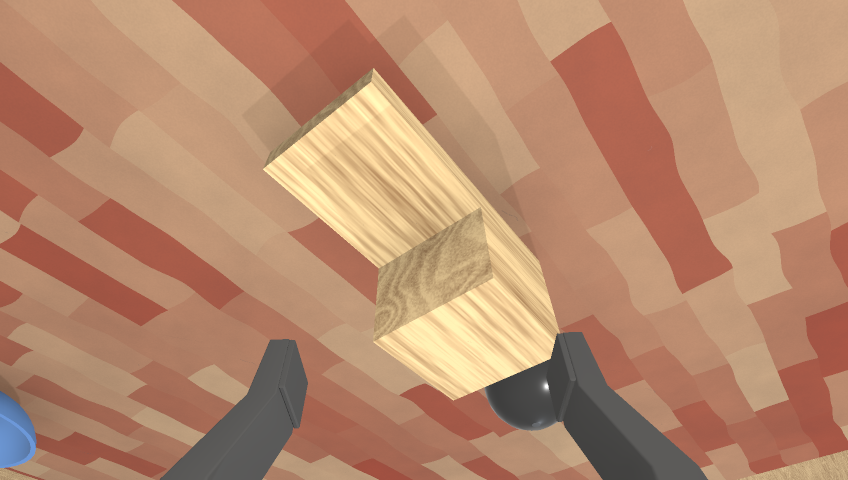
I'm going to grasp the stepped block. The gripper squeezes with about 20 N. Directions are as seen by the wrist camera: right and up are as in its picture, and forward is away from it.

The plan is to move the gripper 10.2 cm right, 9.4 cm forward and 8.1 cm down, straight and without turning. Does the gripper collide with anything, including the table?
No

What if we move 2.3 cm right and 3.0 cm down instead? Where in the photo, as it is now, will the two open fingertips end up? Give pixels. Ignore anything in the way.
(383, 464) and (631, 458)

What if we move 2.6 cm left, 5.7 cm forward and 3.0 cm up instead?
(273, 253) and (450, 248)

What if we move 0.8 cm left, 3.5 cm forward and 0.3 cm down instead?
(304, 345) and (502, 340)

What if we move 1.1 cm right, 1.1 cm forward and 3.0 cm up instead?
(346, 256) and (576, 250)

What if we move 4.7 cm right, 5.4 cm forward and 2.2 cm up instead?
(454, 273) and (634, 269)

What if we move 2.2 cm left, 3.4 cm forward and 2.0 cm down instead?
(265, 392) and (465, 387)

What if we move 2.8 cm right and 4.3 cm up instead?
(397, 212) and (646, 206)

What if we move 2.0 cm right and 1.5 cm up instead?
(372, 310) and (621, 304)
